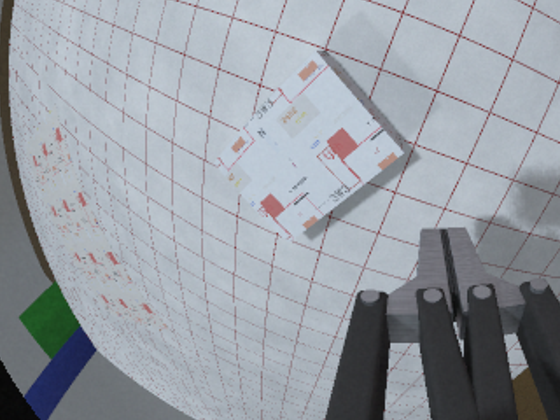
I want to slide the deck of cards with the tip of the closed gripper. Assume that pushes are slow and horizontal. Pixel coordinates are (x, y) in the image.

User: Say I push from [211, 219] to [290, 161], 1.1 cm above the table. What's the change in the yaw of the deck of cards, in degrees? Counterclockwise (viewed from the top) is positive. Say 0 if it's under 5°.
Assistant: 0
